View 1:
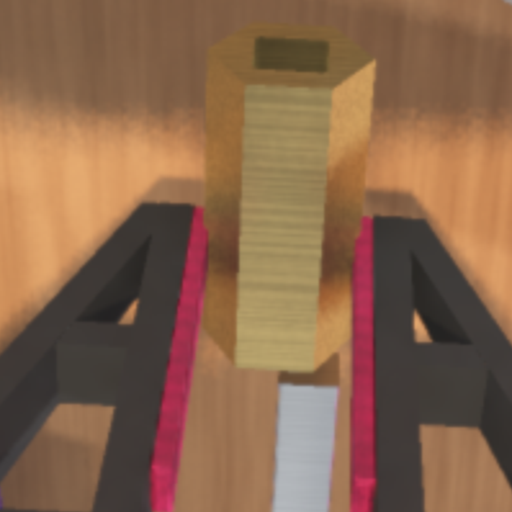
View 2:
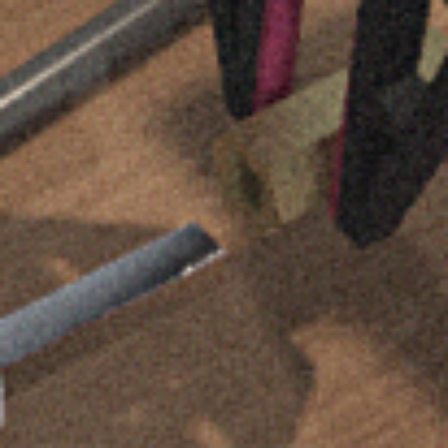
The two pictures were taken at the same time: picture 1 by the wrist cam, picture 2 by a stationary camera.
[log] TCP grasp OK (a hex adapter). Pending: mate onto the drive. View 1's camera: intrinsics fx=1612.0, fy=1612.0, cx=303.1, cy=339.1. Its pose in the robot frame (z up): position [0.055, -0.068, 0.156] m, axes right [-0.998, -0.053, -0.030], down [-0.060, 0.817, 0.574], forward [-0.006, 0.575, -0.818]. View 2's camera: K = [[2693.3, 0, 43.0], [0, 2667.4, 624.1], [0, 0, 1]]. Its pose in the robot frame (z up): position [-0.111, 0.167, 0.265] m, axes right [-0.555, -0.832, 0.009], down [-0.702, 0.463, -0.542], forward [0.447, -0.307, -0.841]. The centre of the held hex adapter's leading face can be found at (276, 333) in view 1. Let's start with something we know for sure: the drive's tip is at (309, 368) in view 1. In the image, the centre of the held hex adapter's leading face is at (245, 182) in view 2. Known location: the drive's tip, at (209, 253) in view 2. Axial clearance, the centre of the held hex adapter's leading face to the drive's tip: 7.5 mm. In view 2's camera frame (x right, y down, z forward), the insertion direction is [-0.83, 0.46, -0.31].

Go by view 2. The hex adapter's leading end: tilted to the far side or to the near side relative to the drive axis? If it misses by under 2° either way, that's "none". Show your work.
Leading end at (245, 182)
10 mm back along its center line: (312, 148)
If it were straight, that would be at (312, 148)
The difference has a component of 0.0 px to the near side
At about 3.9 px/mm, that's 0.0 / 3.9 = 0.0 mm
Its rear end leans asin(0.0 / 10) = 0° that way
So: none
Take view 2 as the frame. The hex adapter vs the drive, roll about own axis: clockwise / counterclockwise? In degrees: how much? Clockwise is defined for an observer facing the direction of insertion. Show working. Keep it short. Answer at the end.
Across its leading end, its midline runs from (210, 145) to (280, 219)
Matched to the drive, that would run from (210, 146) to (280, 219)
So it's rolled about 0°
So: 0°
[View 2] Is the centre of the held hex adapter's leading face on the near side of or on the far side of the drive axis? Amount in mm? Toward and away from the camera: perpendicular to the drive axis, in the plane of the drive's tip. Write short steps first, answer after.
View 2: leading end at (245, 182), drive at (209, 253)
View 1: leading end at (276, 333), drive at (309, 368)
Let g be the gap along the axis, d the offset away from view 2's camera, and s the offset downward in view 2
s ≈ -5.6 mm
In view 2 it looks 7.6 mm out along the axis: 0.91 g - 0.42 d = 7.6
In view 1 it looks 3.2 mm out along the axis: 0.81 g + 0.48 d + 0.34 s = 3.2
Solving: g = 7.5 mm, d = -1.9 mm
So: 1.9 mm to the near side
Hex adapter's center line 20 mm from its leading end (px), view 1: (286, 156)
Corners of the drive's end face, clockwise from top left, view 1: (280, 348), (340, 352), (339, 388), (277, 384)
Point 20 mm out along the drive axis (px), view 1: (320, 202)
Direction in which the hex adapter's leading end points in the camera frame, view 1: [-0.05, 0.82, 0.57]
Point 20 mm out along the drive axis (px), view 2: (343, 185)
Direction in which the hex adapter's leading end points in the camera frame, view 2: [-0.83, 0.46, -0.31]
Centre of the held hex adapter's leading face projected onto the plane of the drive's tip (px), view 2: (194, 208)
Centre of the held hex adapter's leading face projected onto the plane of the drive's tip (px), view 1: (273, 393)
